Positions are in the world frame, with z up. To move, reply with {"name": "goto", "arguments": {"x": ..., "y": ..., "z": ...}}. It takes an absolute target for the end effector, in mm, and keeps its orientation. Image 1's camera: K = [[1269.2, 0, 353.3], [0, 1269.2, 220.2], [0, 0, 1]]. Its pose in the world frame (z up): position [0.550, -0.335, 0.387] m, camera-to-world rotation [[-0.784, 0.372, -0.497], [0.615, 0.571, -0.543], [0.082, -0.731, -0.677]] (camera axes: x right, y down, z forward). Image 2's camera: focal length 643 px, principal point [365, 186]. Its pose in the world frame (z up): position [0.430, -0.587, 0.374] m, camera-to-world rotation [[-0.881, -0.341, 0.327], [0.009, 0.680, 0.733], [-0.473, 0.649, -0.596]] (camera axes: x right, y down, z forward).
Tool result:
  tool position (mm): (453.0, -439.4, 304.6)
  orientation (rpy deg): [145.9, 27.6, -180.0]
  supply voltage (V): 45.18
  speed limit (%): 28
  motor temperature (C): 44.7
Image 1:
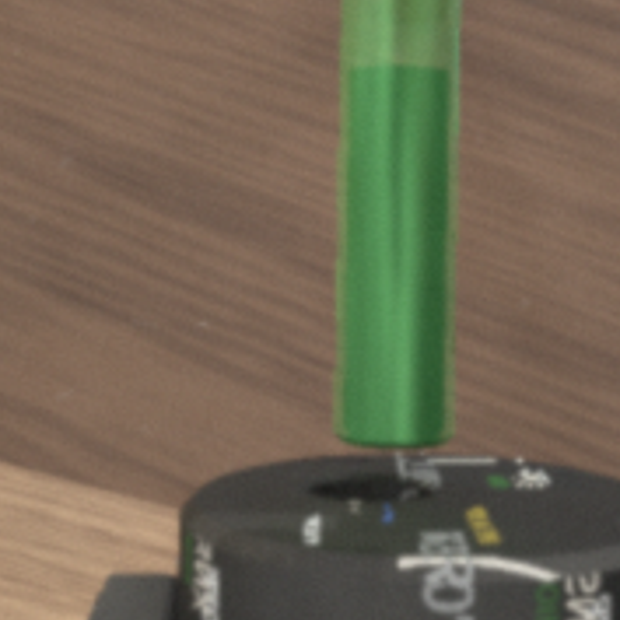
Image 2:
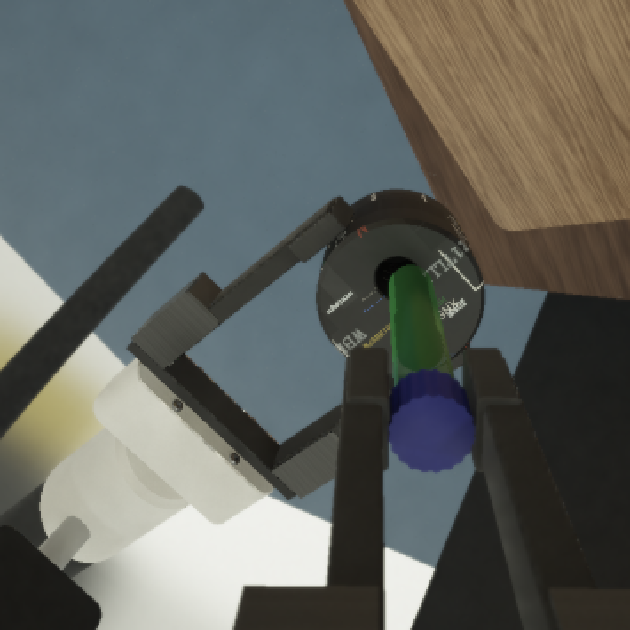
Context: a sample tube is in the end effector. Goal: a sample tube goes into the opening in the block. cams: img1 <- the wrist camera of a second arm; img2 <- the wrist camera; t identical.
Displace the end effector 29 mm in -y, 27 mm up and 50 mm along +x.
{"name": "goto", "arguments": {"x": 503.0, "y": -468.4, "z": 331.6}}
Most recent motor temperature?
44.7 C
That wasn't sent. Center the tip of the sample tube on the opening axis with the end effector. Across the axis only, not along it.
{"name": "goto", "arguments": {"x": 456.7, "y": -439.6, "z": 306.4}}
